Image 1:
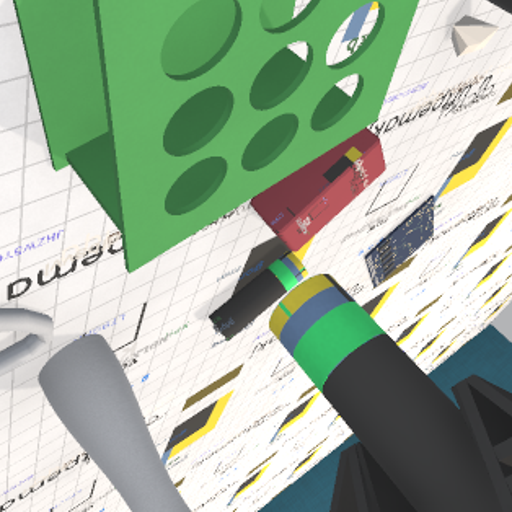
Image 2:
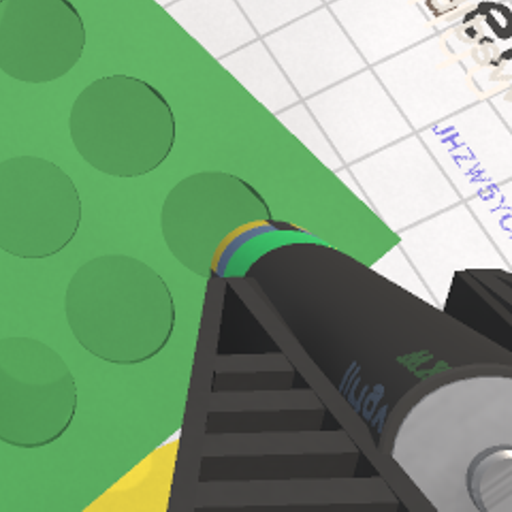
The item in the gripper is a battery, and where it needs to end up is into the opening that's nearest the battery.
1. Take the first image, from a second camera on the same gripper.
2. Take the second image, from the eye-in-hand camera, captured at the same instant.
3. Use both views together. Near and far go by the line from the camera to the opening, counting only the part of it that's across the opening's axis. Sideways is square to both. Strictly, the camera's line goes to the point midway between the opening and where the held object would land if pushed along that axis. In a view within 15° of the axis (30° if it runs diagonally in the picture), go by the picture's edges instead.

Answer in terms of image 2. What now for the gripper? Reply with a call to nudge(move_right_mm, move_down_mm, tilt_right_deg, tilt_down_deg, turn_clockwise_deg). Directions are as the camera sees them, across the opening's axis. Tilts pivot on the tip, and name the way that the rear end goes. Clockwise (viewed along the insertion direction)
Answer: nudge(1.7, -3.7, 2, -6, 0)
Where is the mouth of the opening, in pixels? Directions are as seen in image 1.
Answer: [196, 186]
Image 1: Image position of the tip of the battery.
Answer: [299, 301]
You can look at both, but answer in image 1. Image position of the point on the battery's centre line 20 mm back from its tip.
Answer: [386, 399]
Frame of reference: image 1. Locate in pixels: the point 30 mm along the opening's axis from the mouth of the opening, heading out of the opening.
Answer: [295, 296]
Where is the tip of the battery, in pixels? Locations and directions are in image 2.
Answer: [273, 279]
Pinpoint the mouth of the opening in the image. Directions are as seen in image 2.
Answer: [216, 224]
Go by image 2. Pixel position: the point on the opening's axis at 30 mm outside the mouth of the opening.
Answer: [279, 246]
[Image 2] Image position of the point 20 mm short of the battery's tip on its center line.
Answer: [334, 332]
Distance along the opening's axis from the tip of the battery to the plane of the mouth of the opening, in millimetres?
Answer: 32.2 mm
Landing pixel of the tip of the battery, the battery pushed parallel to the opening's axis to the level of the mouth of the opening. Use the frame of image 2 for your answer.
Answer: [207, 248]
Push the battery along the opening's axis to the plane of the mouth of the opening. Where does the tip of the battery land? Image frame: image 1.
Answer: [190, 180]
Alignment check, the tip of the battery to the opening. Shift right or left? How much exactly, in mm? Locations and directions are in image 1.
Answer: 0.1 mm right
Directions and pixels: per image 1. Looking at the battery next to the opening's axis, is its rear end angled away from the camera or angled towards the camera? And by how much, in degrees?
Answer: 6° towards
